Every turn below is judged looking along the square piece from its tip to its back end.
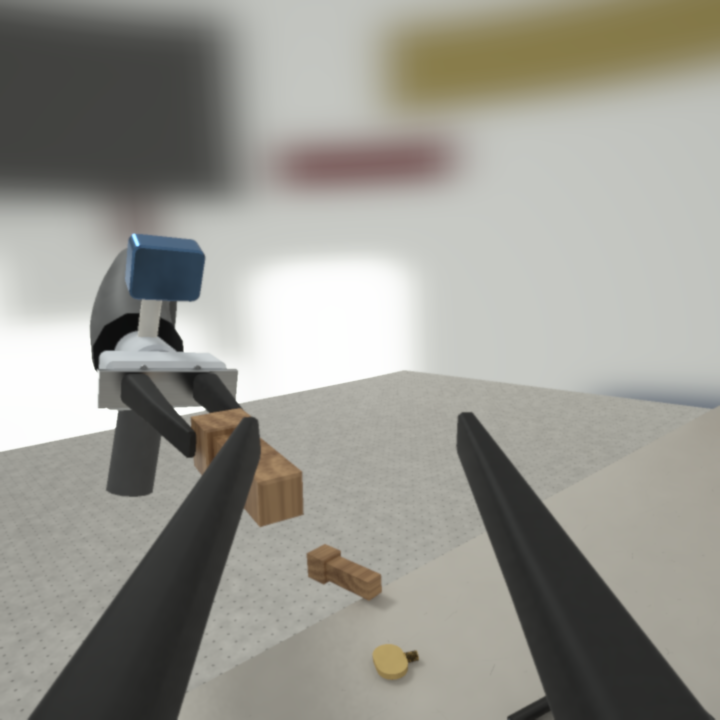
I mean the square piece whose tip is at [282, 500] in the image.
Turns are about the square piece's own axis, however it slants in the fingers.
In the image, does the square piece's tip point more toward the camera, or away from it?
Toward
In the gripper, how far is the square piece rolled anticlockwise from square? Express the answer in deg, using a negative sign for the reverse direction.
7
